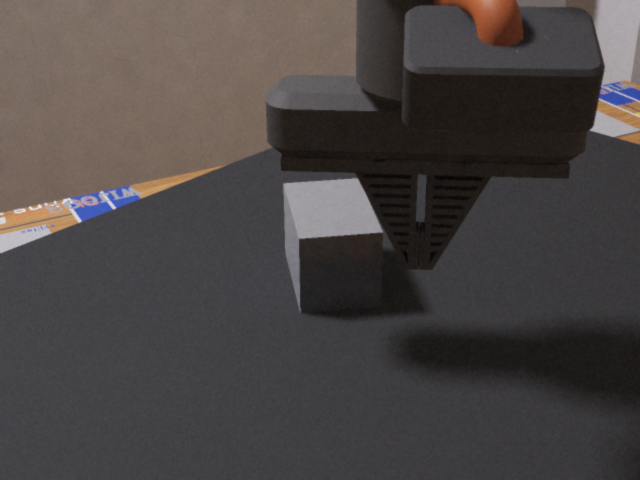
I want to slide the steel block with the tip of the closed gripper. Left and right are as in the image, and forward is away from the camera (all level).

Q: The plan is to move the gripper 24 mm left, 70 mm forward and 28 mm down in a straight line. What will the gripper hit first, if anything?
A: The steel block
